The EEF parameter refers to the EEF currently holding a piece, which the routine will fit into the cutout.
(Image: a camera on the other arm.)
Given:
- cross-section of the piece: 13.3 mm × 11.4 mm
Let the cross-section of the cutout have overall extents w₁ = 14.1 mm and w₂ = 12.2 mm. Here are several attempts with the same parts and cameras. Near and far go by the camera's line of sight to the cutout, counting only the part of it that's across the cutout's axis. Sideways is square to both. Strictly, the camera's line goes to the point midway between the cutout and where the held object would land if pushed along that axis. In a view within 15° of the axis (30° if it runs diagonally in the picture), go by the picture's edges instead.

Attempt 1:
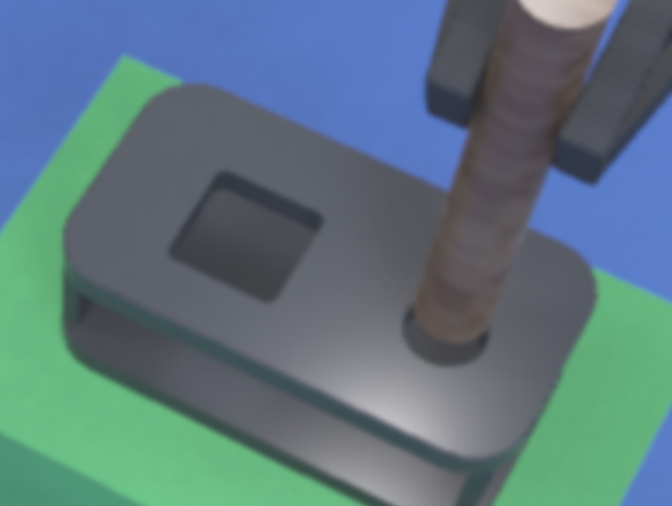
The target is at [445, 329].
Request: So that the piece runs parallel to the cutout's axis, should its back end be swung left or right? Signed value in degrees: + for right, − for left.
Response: 0.0
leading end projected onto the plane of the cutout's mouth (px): [445, 329]

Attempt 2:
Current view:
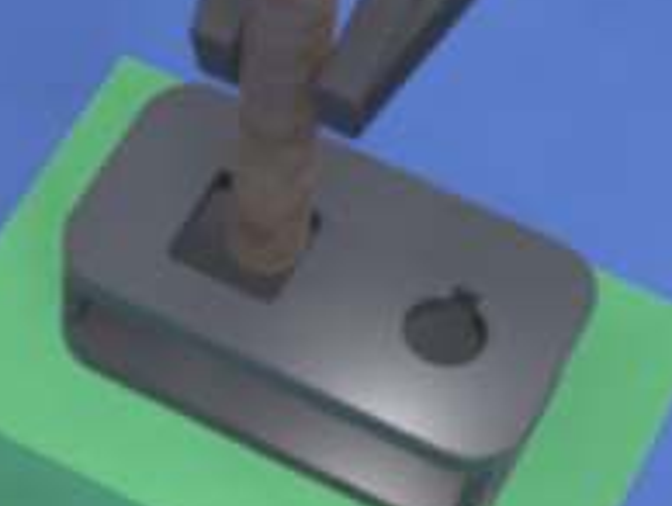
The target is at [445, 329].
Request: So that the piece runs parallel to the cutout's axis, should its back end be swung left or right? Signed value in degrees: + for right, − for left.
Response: 1.5
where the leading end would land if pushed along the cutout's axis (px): [265, 249]

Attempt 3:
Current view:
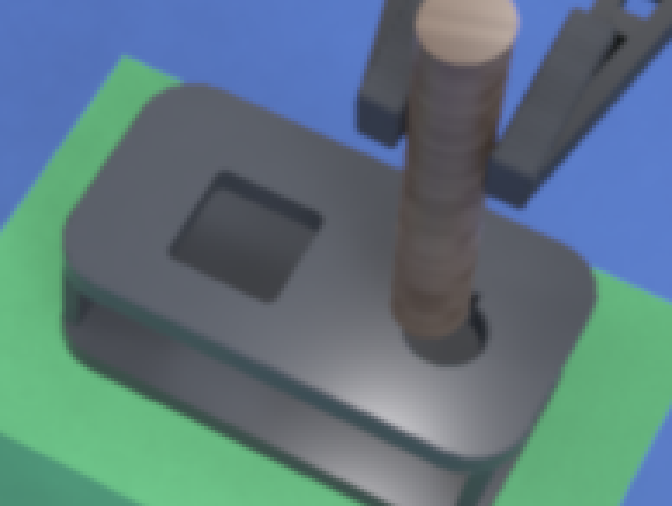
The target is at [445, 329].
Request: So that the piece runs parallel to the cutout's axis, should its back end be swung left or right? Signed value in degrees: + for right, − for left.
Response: 5.2
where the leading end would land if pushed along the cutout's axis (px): [428, 307]

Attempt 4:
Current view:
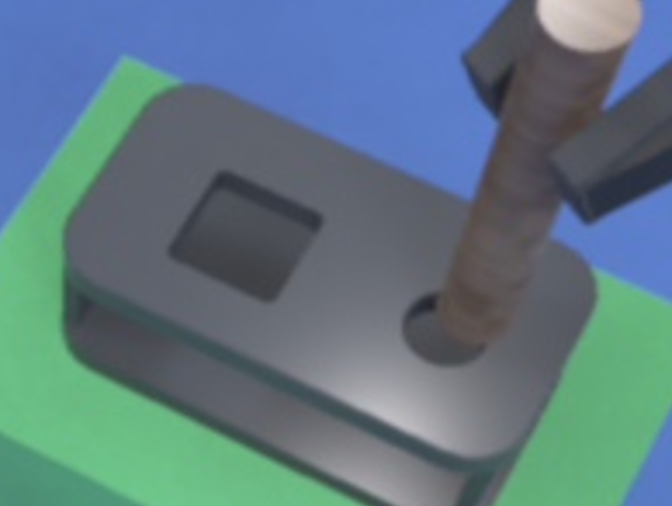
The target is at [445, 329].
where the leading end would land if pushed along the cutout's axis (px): [470, 324]

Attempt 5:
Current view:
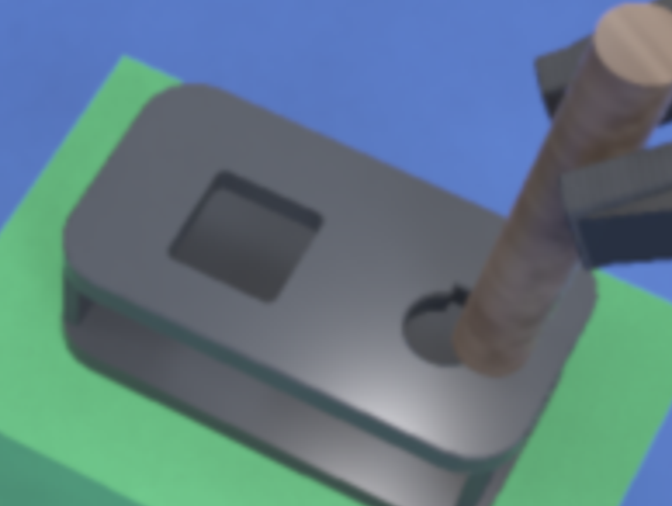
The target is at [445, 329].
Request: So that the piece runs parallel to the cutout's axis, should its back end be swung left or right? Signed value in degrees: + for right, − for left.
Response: -3.0
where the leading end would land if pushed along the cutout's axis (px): [488, 351]

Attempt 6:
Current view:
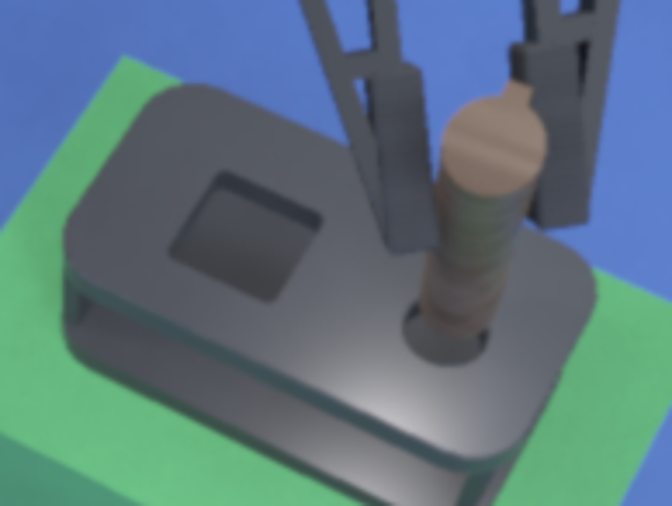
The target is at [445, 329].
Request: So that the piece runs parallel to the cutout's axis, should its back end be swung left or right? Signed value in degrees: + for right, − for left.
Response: 1.9
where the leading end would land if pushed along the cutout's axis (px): [452, 318]

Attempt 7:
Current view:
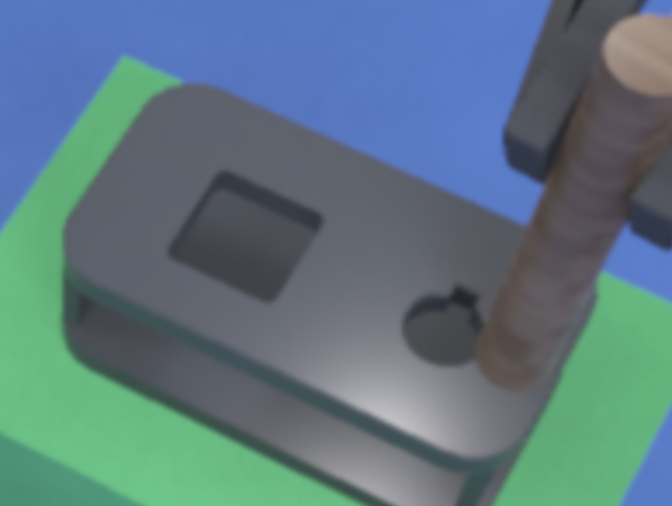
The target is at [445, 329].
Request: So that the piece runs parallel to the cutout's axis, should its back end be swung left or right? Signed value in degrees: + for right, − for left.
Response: -1.0
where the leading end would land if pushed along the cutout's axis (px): [511, 362]

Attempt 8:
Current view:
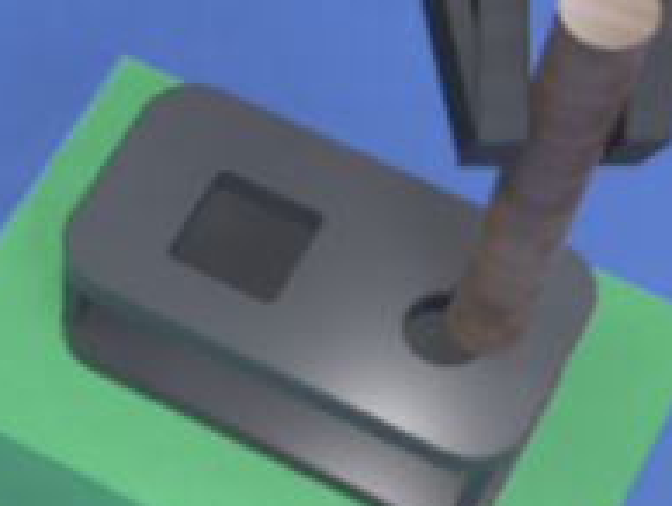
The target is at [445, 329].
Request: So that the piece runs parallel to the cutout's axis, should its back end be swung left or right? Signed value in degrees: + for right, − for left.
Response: 0.0
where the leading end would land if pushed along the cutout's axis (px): [482, 333]
